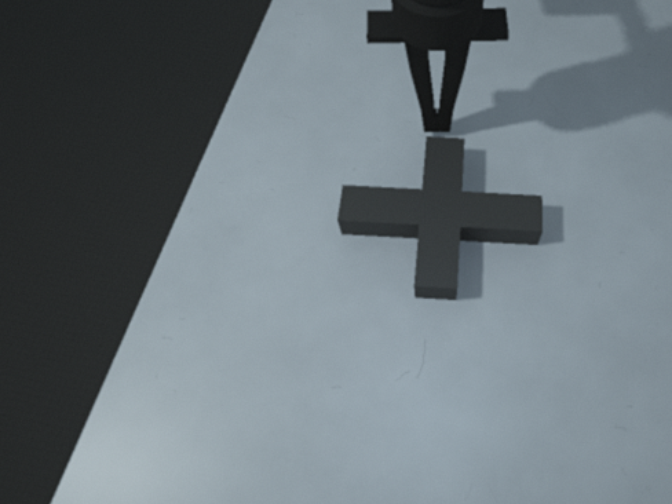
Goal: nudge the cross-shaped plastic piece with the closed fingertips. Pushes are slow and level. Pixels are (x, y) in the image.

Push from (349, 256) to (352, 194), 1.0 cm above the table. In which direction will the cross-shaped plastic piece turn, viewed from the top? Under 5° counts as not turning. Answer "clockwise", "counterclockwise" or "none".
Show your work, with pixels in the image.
In the image, it goes mostly up.
The center of mass is at (440, 215).
The push's line passes left of the center of mass.
Pushing up, left of the center of mass, turns it clockwise.
Answer: clockwise
